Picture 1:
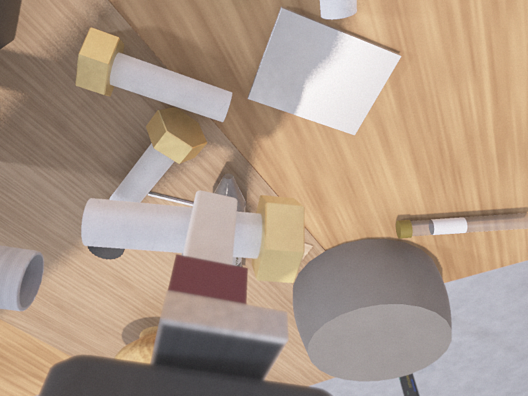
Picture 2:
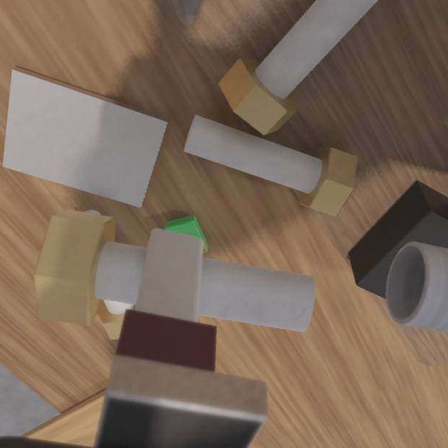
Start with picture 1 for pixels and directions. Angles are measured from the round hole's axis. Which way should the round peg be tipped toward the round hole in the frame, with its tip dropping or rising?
rising
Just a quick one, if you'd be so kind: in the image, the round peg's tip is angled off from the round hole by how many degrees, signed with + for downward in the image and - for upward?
+5°
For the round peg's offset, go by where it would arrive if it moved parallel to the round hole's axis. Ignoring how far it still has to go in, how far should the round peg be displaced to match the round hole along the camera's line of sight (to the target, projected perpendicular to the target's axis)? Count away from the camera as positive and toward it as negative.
+12 mm
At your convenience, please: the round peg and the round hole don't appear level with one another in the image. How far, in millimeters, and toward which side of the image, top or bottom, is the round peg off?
Toward the top, 24 mm
